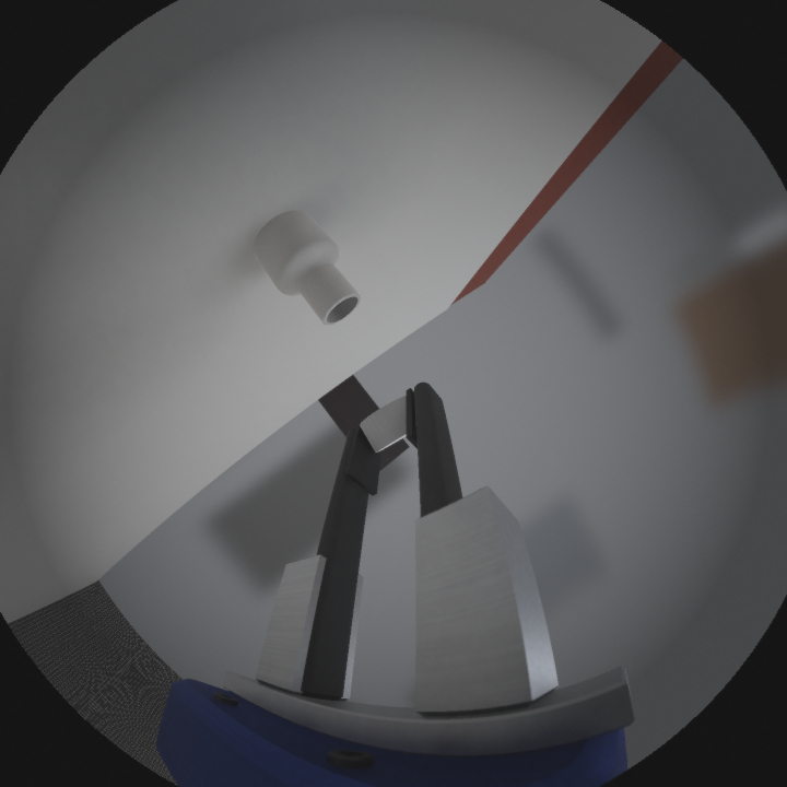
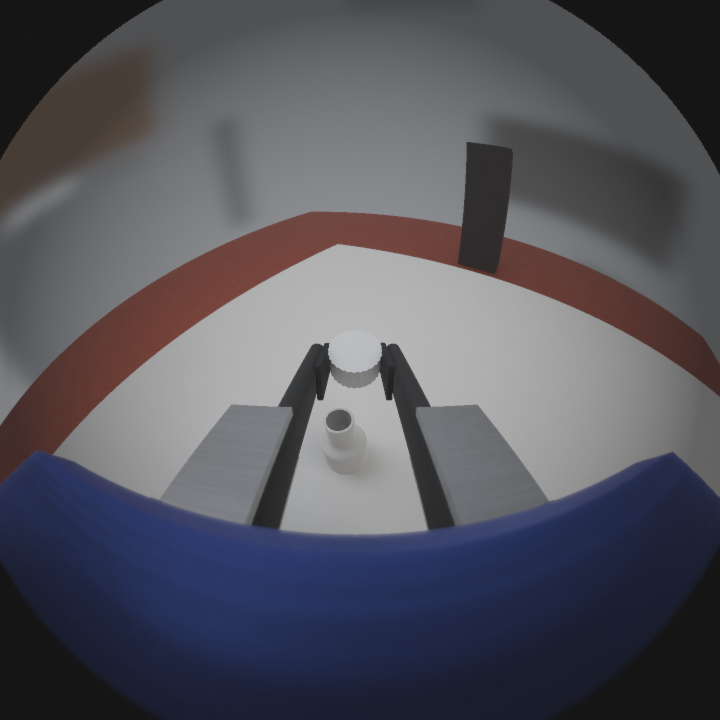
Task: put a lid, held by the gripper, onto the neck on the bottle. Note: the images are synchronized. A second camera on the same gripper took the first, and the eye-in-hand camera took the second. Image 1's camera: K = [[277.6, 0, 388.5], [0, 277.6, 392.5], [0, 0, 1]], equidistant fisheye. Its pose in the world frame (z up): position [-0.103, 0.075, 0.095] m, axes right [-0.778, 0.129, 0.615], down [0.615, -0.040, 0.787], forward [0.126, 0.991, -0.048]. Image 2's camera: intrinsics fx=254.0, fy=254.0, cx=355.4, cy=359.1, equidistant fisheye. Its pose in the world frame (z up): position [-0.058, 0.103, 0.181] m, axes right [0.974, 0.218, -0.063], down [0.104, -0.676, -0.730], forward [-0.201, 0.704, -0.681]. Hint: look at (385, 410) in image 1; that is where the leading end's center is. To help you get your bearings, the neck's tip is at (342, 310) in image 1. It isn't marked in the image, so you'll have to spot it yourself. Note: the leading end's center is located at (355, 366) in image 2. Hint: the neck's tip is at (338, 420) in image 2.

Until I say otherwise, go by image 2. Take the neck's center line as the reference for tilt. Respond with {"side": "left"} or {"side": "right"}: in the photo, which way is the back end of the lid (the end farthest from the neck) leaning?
{"side": "right"}
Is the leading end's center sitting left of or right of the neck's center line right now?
Right
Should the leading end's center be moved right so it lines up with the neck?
No
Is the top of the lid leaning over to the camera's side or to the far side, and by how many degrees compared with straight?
To the camera's side, 10 degrees.
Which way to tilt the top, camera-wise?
Away from the camera.
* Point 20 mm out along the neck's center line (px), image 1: (371, 346)
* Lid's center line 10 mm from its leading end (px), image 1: (398, 431)
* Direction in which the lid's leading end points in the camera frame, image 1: [-0.51, -0.84, 0.19]
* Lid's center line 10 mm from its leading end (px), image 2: (355, 354)
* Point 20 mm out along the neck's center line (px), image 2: (334, 400)
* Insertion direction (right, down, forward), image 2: [0.06, 0.73, 0.68]
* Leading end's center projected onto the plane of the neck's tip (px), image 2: (359, 416)
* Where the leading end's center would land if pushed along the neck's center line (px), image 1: (324, 331)
